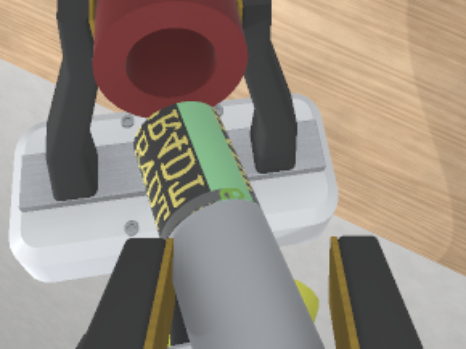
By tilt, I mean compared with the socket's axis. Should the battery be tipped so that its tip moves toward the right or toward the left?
Its tip should move toward the right.
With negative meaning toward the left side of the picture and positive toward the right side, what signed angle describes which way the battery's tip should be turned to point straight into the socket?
+11°
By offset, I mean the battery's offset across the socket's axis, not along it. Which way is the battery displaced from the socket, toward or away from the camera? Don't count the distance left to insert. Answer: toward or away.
away
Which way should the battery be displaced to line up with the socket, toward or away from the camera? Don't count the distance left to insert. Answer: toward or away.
toward
